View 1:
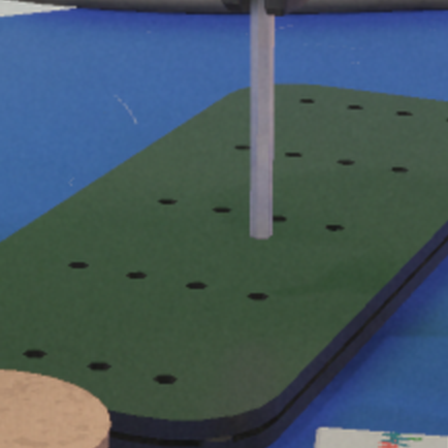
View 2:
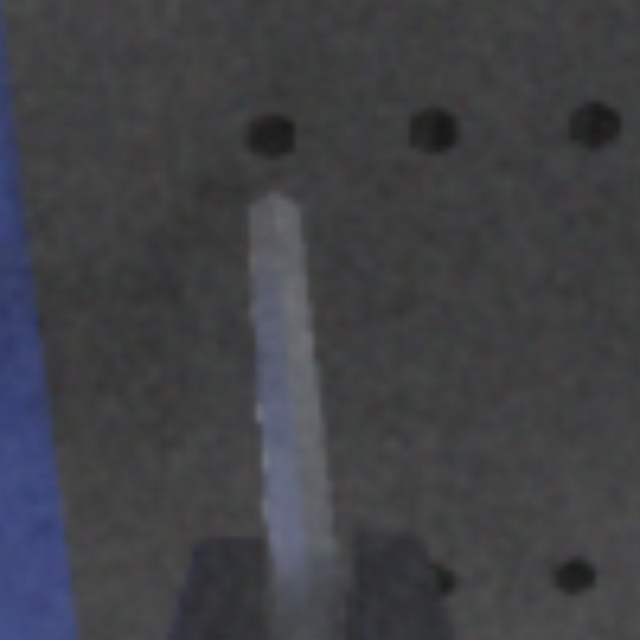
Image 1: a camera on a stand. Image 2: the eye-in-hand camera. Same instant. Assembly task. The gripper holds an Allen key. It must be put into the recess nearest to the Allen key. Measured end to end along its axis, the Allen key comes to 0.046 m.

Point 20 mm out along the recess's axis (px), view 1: (265, 178)
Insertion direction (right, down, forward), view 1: [0.00, 0.88, 0.47]
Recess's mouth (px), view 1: (257, 296)
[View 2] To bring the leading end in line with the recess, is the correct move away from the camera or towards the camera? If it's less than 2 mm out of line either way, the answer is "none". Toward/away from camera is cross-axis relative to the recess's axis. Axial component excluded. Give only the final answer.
none
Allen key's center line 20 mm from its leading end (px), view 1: (262, 114)
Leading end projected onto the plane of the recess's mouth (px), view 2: (274, 143)
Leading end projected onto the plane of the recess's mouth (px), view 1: (257, 295)
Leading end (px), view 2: (273, 217)
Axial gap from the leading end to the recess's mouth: 10.0 mm
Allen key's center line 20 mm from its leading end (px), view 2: (288, 394)
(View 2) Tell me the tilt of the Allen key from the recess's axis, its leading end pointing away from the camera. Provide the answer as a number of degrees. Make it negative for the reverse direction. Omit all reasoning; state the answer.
0
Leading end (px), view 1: (261, 236)
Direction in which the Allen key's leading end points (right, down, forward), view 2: [-0.03, -0.50, 0.87]
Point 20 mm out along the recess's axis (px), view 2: (266, 292)
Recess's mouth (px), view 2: (270, 136)
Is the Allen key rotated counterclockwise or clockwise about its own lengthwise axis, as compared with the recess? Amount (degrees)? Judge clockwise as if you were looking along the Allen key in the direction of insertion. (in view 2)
Unclear from this view: probably between 29 degrees clockwise and 3 degrees counterclockwise. I'd look again from closer, or from another side.
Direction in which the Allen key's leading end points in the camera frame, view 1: [0.05, 0.89, 0.45]
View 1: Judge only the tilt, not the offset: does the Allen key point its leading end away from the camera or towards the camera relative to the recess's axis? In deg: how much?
1 degree towards
